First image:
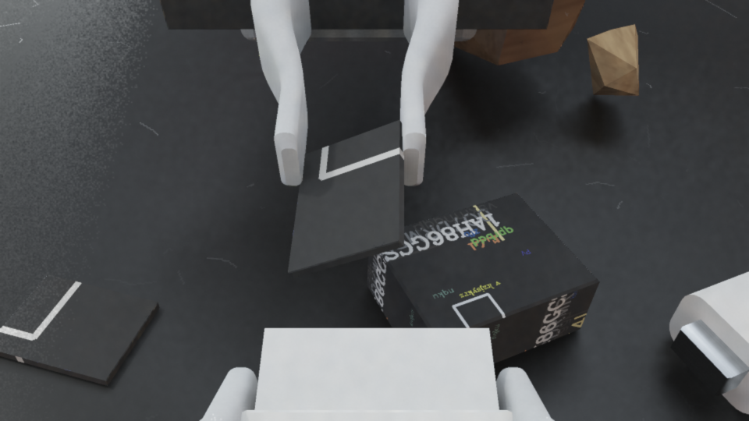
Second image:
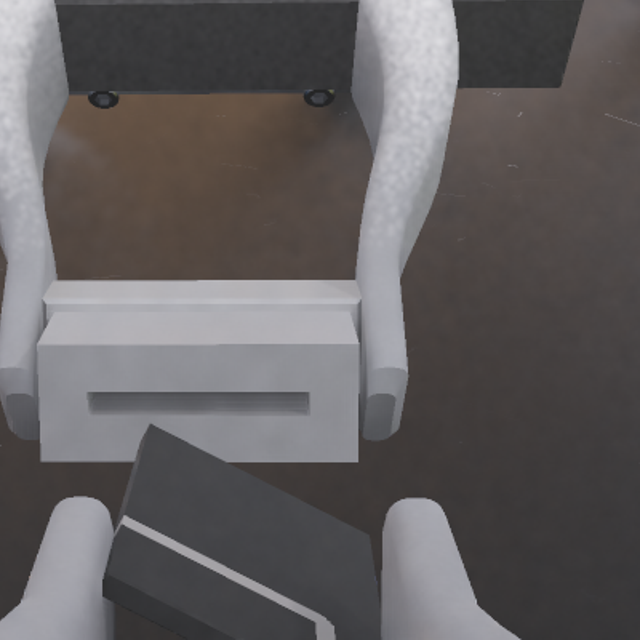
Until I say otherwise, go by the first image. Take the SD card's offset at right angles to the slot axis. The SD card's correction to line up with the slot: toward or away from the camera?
Toward
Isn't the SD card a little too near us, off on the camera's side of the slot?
No
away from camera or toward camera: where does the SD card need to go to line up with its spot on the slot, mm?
toward camera, 2.1 mm
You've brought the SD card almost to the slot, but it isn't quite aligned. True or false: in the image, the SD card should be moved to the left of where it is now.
False
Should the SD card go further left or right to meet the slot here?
right
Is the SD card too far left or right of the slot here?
left
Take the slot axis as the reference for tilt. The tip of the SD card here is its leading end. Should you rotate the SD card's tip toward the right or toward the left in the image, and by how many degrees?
Toward the right, 2°
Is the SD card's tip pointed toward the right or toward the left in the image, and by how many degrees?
Toward the left, 2°
